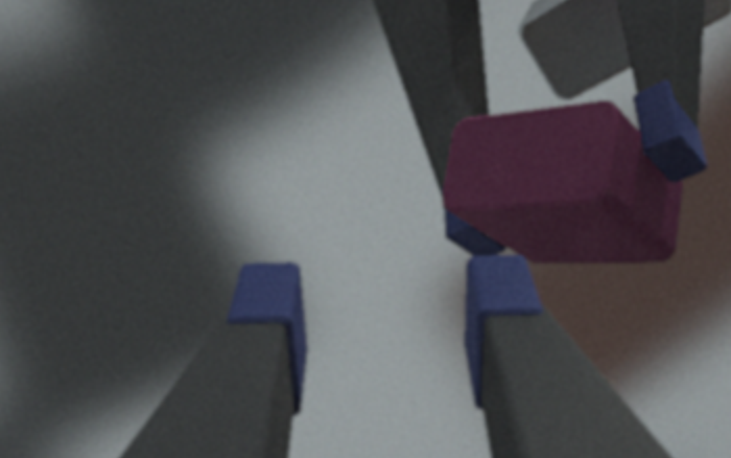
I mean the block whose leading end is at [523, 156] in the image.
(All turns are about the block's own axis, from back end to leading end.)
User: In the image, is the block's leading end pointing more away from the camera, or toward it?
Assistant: Toward

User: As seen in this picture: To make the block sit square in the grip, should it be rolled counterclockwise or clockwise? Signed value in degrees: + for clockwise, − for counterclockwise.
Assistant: -19
